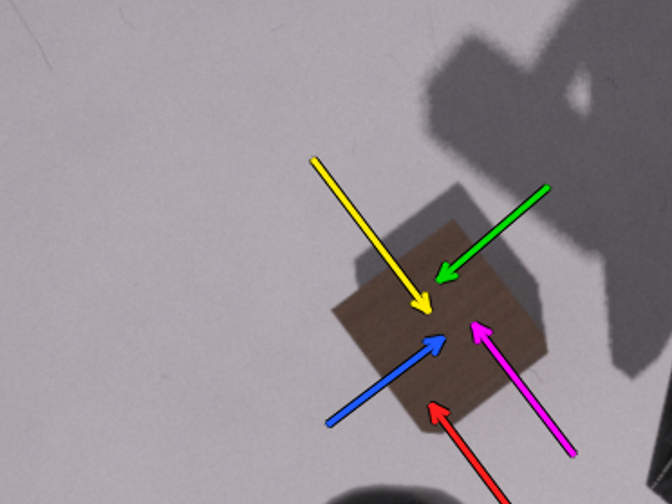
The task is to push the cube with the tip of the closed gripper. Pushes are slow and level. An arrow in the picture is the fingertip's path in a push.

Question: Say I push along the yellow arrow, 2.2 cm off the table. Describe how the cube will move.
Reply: It slides along with almost no turn.
